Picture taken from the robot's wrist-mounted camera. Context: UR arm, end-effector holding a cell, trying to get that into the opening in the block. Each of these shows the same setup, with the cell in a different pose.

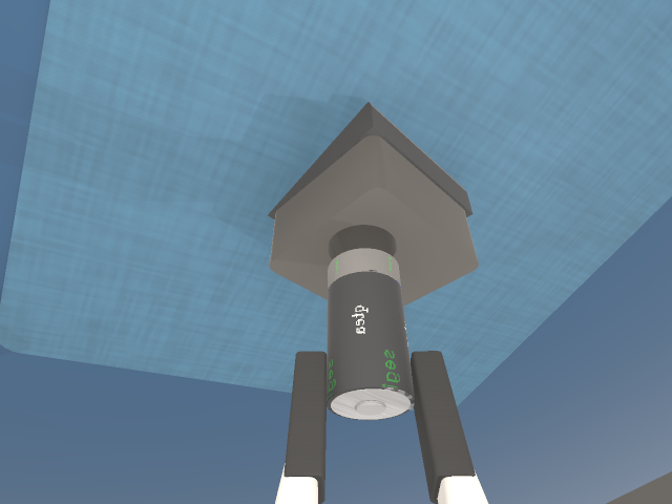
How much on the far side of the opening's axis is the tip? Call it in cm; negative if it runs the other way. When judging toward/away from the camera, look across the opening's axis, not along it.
0.00
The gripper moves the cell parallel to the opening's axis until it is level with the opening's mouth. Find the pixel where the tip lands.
(362, 248)
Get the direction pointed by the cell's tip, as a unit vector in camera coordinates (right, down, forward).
[0.00, -0.77, 0.64]

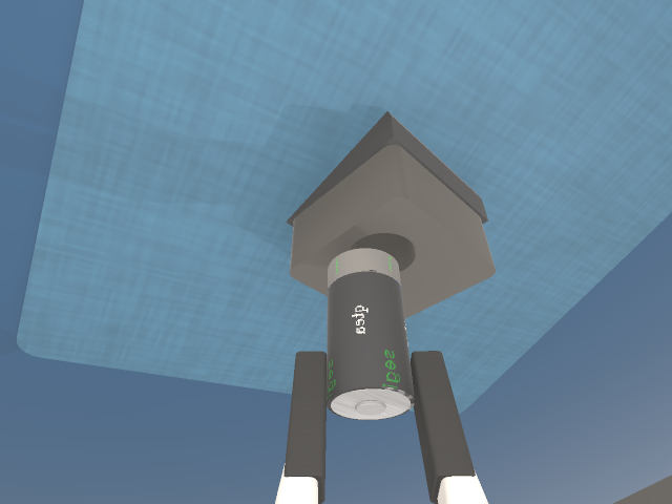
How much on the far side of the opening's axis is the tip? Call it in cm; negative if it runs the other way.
-0.48
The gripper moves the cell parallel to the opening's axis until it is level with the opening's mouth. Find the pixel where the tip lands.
(362, 249)
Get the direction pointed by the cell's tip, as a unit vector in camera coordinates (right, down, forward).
[0.00, -0.77, 0.64]

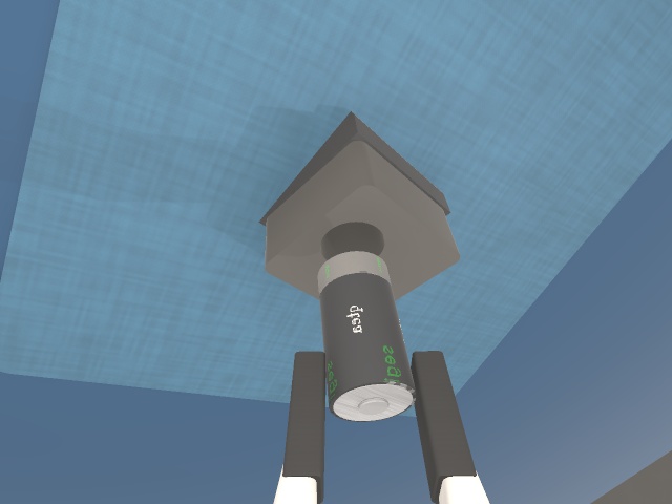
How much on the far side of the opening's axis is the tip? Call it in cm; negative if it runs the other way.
-0.45
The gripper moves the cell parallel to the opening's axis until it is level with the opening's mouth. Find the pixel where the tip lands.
(347, 238)
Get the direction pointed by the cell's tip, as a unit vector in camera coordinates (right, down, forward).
[-0.09, -0.72, 0.69]
